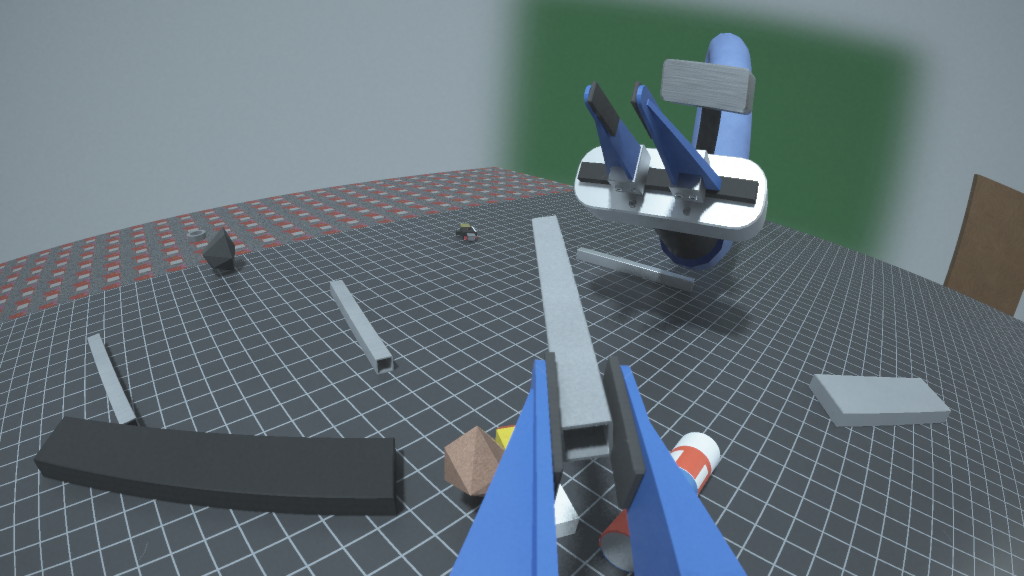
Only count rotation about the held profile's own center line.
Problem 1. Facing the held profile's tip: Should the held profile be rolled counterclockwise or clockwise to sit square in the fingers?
counterclockwise
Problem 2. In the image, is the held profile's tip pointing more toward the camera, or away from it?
away
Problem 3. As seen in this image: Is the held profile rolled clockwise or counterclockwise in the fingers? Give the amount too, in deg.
counterclockwise, 13°
